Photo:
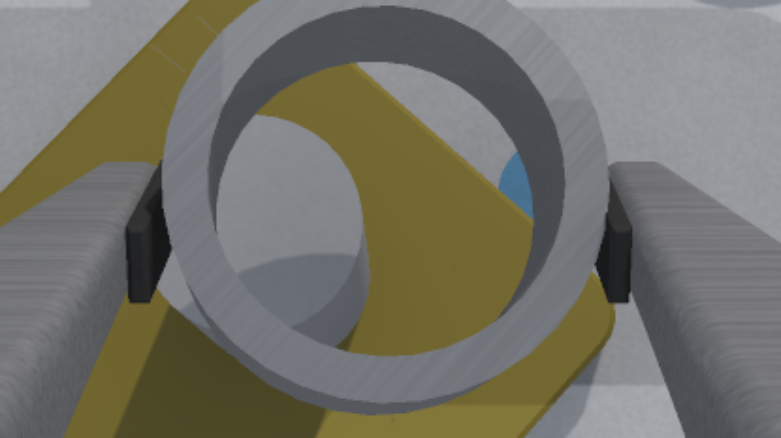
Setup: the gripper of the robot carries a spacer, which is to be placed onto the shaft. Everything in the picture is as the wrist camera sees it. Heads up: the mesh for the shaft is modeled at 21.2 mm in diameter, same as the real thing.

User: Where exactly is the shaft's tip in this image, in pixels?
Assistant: (250, 223)

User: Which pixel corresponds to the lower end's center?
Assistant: (375, 214)

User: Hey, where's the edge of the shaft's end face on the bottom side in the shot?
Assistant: (248, 335)

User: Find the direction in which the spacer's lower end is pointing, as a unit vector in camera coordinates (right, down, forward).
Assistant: [-0.07, 0.22, 0.97]

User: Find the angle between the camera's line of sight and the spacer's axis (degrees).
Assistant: 11 degrees

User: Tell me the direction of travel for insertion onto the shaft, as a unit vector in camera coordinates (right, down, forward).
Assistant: [0.00, 0.21, 0.98]

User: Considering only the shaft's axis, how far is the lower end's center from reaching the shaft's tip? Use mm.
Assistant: Unclear when looking along the axis: probably 3 to 19 mm. A look from the side would help.

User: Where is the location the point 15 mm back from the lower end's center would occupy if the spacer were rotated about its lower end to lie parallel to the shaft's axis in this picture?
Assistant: (372, 180)

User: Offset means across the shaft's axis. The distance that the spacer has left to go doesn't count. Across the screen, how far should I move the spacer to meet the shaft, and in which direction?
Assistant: 12.1 mm to the left

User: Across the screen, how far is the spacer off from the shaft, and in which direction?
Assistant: 12.1 mm to the right

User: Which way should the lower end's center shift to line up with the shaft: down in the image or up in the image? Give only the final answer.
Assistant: Up

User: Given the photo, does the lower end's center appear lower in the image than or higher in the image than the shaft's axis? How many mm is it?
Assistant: Lower, 1.3 mm

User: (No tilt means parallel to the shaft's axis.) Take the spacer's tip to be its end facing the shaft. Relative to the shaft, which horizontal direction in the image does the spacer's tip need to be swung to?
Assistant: Right

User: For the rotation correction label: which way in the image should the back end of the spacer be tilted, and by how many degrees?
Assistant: Left, 4°
